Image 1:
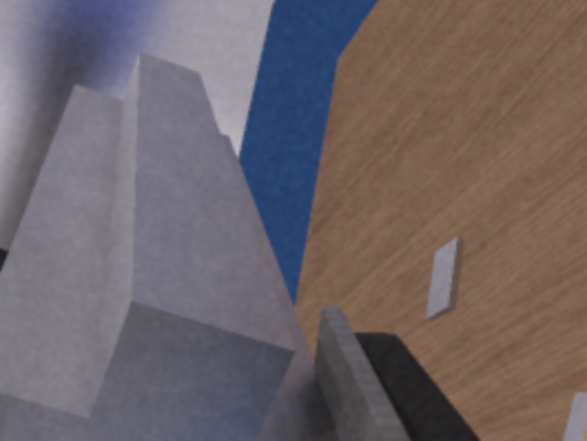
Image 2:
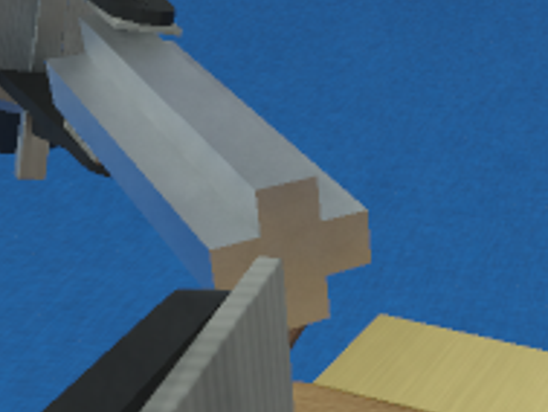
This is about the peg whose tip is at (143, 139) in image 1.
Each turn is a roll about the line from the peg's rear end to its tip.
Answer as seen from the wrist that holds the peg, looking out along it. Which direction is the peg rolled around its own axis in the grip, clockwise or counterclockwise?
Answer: Clockwise
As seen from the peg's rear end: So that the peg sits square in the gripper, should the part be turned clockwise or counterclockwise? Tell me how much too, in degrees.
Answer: Counterclockwise, 16.6°
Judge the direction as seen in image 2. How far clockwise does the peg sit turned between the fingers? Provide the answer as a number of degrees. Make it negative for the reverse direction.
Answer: -16.6
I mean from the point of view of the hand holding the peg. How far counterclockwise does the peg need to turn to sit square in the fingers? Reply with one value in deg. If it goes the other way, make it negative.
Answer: 16.6
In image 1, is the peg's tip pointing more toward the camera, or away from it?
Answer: Away
